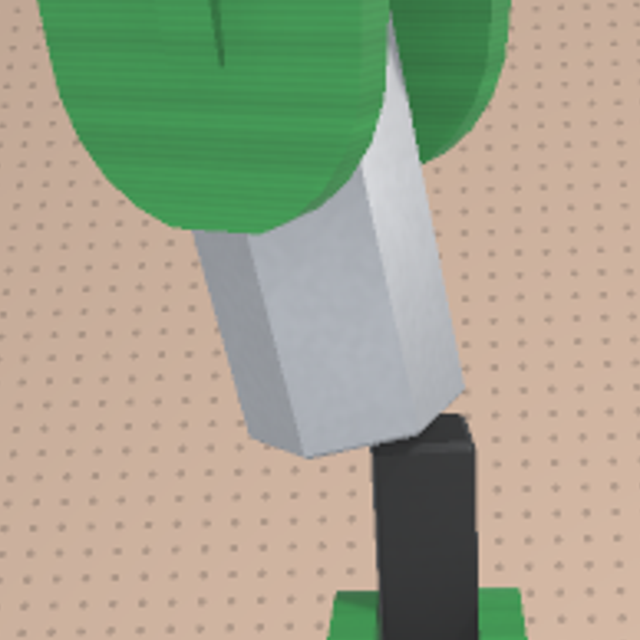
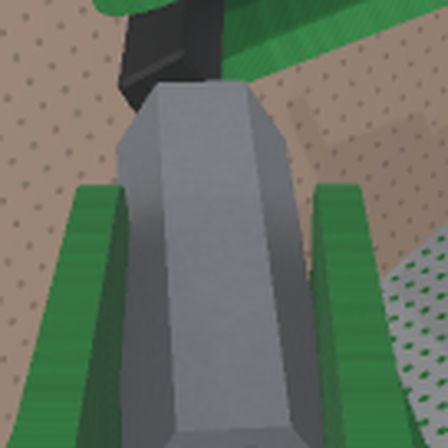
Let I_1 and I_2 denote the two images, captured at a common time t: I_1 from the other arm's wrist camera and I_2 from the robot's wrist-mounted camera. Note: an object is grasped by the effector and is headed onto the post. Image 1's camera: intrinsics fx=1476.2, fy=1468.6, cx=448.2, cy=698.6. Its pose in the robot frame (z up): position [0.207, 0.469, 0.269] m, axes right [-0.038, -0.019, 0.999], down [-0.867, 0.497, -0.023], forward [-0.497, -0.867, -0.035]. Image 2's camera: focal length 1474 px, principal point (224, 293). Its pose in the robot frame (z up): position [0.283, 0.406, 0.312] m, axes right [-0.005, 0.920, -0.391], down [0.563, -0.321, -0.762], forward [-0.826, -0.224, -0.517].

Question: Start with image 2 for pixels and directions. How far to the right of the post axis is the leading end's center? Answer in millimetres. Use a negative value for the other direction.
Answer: +2.7

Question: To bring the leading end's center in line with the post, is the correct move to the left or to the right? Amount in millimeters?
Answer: left, 2.7 mm

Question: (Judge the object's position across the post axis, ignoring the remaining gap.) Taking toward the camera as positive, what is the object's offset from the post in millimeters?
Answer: -2.9 mm

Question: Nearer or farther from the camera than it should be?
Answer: farther

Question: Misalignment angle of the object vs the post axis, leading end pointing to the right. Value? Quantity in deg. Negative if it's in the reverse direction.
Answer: -5

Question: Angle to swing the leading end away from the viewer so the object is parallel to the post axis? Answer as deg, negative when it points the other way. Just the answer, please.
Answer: +8

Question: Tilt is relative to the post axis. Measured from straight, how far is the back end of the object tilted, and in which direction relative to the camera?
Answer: 8°, away from the camera

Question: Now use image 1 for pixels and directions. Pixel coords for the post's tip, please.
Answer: (420, 429)

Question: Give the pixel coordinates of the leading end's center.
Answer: (358, 417)

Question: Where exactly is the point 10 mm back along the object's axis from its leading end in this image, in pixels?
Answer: (320, 257)

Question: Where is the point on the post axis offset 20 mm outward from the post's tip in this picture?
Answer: (407, 90)

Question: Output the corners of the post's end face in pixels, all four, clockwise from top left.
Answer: (375, 417), (459, 412), (468, 441), (380, 446)

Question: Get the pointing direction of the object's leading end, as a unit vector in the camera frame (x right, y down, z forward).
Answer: [0.19, 0.85, 0.49]

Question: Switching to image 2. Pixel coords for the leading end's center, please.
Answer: (201, 141)

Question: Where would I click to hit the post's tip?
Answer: (169, 99)

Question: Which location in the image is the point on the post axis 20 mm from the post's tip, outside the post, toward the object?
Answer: (158, 229)

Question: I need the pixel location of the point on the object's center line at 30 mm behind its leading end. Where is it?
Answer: (225, 413)

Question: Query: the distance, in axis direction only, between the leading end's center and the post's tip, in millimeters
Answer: 1.2 mm

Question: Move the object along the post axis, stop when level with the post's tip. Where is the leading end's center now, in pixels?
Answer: (201, 134)

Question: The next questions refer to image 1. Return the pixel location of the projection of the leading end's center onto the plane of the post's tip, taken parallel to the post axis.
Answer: (359, 436)

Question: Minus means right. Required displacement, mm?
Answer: -3.9 mm

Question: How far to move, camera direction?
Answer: 0.9 mm away from the camera.

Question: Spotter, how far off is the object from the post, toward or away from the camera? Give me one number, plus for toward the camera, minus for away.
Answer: +0.9 mm
